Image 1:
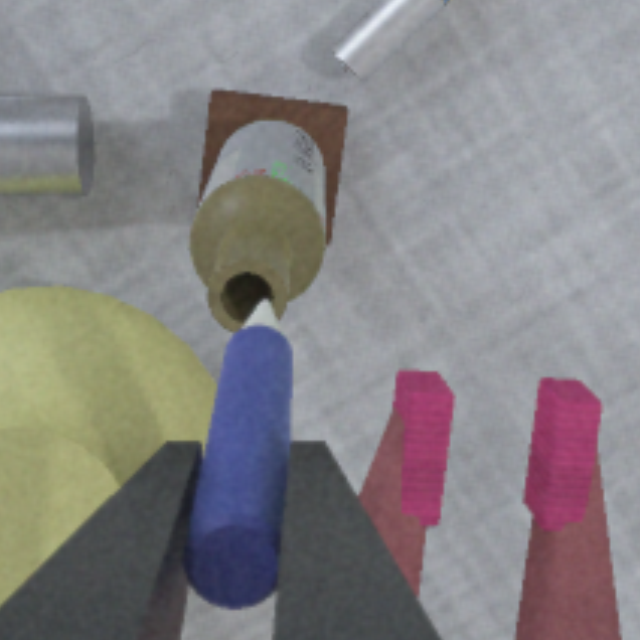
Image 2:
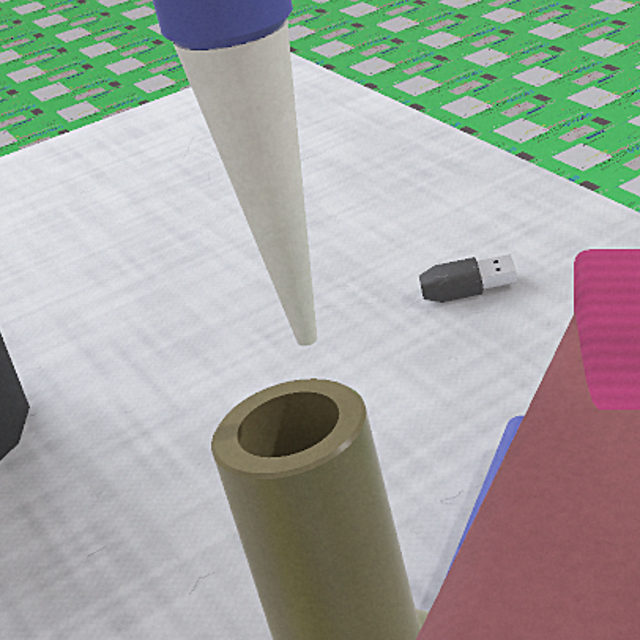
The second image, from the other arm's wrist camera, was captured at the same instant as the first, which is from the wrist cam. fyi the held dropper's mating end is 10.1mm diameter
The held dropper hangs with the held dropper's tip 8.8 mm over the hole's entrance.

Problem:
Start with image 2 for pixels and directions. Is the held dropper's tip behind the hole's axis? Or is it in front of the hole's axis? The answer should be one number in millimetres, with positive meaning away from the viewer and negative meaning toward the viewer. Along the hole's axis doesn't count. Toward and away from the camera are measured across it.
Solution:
0

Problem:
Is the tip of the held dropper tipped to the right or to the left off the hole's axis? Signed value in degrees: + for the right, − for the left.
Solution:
-1
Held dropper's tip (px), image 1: (265, 305)
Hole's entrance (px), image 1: (247, 297)
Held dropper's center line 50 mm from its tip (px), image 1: (255, 389)
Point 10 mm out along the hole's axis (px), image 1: (244, 312)
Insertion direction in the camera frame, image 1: [-0.01, -0.21, 0.98]
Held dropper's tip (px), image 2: (307, 340)
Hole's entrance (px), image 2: (288, 423)
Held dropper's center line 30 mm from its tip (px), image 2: (237, 58)
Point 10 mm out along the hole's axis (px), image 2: (265, 342)
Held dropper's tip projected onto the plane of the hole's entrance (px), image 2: (326, 410)
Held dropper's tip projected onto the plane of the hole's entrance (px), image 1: (266, 292)
